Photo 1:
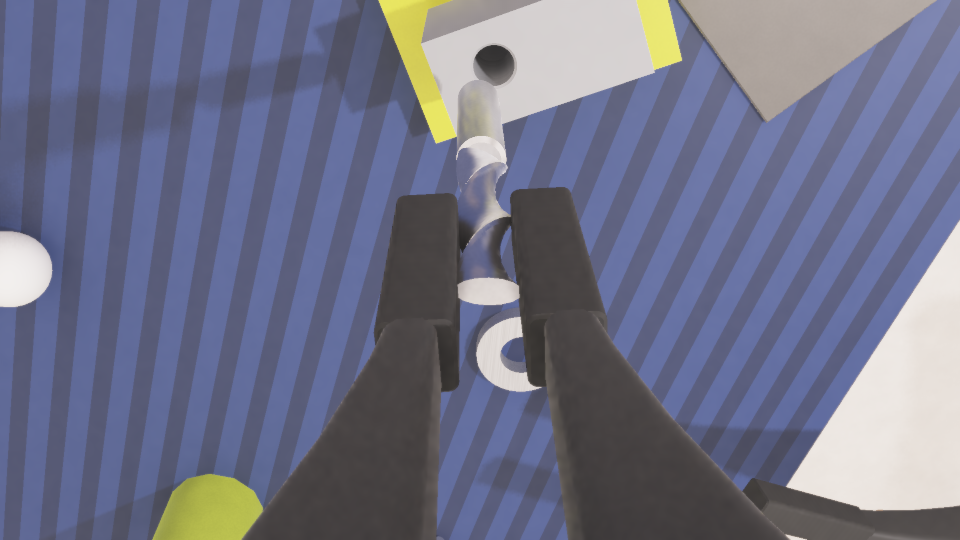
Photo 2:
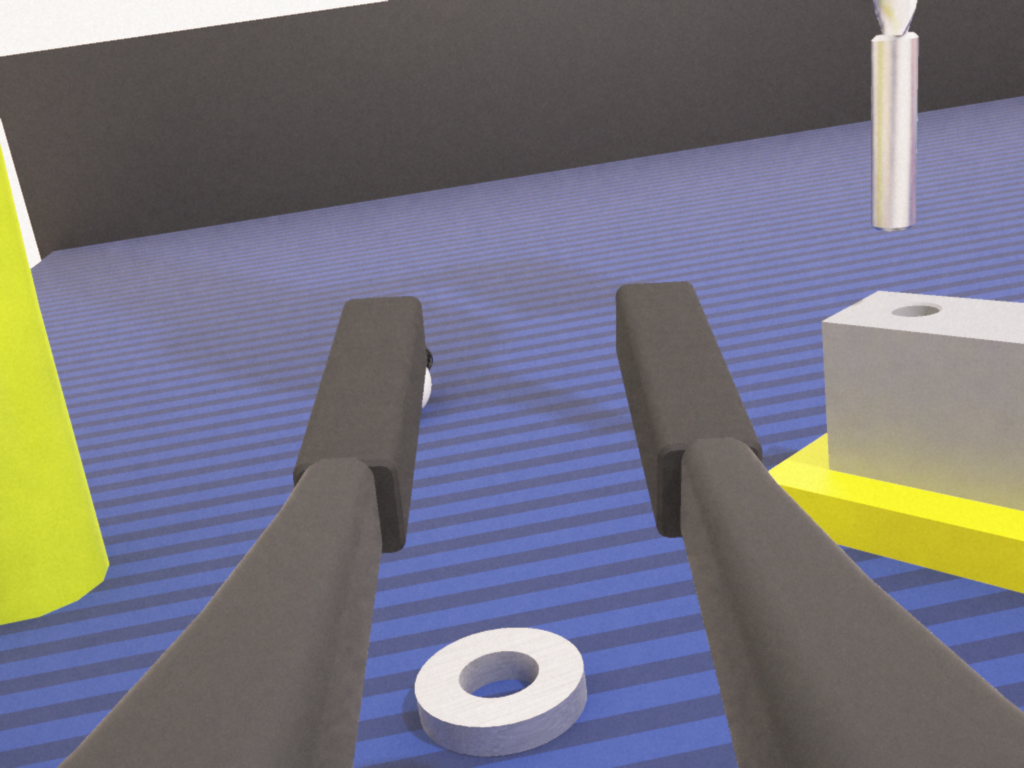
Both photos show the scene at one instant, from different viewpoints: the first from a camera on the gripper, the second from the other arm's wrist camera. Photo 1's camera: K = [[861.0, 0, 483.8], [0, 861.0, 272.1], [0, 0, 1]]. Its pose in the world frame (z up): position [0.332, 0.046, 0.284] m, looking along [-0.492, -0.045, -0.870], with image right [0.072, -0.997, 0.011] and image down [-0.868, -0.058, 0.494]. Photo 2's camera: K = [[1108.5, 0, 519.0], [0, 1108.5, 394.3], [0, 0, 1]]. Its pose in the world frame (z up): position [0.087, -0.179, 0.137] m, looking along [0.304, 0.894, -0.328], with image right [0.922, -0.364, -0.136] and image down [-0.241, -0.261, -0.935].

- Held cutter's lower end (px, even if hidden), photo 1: [478, 99]
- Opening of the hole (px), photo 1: [493, 66]
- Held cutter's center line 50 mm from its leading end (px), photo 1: [481, 170]
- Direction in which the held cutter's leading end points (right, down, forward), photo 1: [-0.02, -0.46, 0.89]
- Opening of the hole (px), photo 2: [915, 309]
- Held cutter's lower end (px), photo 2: [893, 227]
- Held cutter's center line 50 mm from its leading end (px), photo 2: [895, 12]
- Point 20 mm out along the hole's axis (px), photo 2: [913, 229]
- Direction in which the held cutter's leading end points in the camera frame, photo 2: [0.10, 0.94, 0.32]
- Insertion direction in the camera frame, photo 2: [0.14, 0.93, 0.33]
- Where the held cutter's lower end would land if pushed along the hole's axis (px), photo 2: [895, 308]
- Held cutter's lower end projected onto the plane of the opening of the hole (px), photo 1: [477, 75]
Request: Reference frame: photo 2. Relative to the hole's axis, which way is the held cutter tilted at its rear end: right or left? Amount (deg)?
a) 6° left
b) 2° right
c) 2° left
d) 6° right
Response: b
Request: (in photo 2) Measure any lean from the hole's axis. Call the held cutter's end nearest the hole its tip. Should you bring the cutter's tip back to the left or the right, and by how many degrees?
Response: The right, 2°
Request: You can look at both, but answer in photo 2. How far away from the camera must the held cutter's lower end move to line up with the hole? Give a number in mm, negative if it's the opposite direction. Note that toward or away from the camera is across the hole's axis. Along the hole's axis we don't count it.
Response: -2
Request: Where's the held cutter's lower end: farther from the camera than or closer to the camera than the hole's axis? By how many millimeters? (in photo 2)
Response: Farther, 2 mm
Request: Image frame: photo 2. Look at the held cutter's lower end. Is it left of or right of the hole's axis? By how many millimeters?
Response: Left, 5 mm
